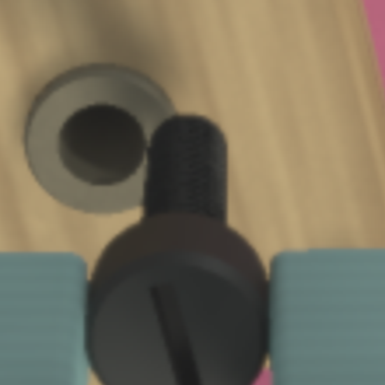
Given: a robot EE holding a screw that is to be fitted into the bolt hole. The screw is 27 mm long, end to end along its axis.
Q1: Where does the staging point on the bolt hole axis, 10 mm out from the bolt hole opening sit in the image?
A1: (92, 205)
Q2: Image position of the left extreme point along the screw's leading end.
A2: (148, 145)
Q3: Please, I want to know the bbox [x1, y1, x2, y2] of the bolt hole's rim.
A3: [57, 103, 146, 185]
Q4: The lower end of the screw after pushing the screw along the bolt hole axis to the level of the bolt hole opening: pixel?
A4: (189, 128)
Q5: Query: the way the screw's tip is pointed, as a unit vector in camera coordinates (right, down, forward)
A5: [-0.01, -0.26, 0.97]
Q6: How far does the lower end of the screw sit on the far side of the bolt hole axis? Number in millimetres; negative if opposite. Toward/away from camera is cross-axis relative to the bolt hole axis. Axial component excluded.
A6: -2.0
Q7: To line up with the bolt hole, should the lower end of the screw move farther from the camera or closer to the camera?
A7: farther
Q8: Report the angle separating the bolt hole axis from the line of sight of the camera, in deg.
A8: 25
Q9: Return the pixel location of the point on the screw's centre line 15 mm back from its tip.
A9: (182, 245)
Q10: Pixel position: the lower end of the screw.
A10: (187, 149)
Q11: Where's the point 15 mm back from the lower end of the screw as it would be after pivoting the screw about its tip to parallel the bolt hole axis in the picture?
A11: (182, 245)
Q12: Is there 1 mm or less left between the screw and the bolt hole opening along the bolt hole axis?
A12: no
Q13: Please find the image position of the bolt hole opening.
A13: (102, 145)
